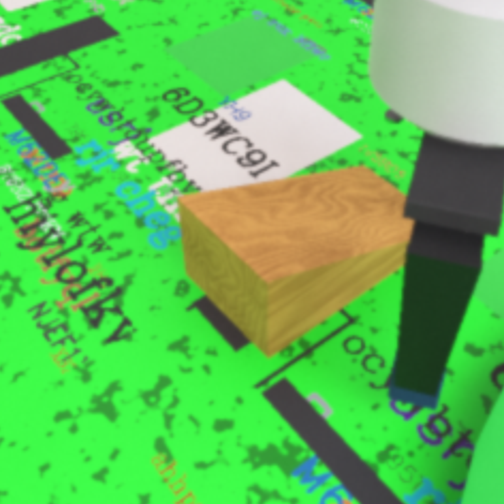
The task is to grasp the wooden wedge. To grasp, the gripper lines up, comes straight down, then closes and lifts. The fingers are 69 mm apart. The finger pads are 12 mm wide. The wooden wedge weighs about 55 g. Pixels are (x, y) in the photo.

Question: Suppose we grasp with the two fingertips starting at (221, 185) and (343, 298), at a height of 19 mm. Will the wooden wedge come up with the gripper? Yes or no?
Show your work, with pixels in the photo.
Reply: Way in: clear.
The fingers overlap it by 12 mm from their tips.
Width at the pads: 47 mm
Once gripped, the pads press on it head-on.
Weight: about 55 g
Center of mass: (296, 245), 7 mm horizontally from the middle of where it's gripped
The pads can hold that.
Answer: Yes
